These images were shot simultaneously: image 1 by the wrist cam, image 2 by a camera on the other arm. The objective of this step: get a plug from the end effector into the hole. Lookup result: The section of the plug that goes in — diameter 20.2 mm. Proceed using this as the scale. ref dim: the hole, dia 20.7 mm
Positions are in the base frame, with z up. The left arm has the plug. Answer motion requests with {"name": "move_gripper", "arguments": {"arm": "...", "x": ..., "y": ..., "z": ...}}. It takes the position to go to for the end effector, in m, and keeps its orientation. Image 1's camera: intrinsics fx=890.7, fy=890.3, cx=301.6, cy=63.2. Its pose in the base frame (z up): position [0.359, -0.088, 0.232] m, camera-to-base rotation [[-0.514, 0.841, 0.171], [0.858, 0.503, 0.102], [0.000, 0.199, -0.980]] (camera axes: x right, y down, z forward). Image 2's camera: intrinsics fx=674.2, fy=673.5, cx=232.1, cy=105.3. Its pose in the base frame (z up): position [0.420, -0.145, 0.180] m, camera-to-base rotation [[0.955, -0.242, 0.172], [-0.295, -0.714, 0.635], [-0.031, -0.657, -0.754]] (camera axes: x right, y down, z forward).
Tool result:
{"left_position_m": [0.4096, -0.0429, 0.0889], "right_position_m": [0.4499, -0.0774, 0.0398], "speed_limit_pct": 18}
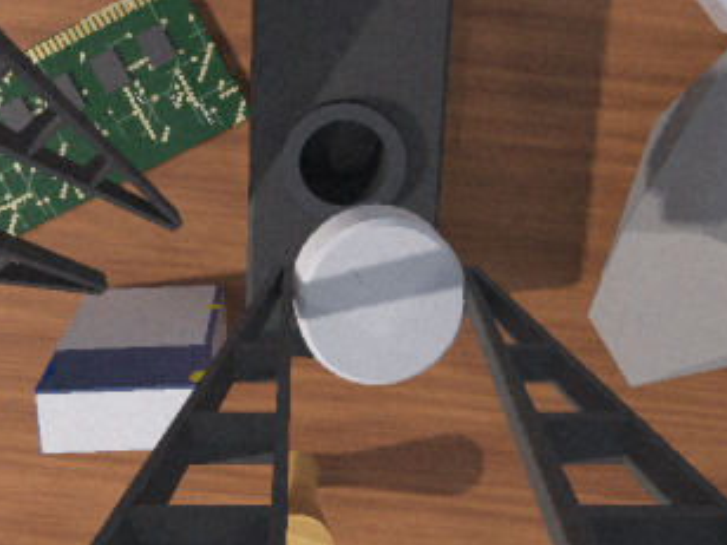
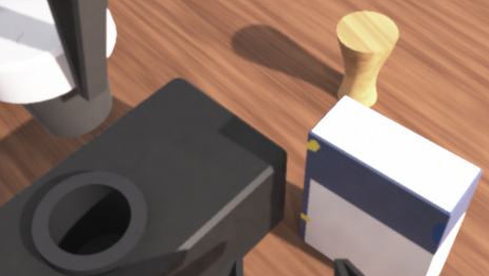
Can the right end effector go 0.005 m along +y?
{"name": "move_gripper", "arguments": {"arm": "right", "x": 0.4499, "y": -0.0724, "z": 0.0398}}
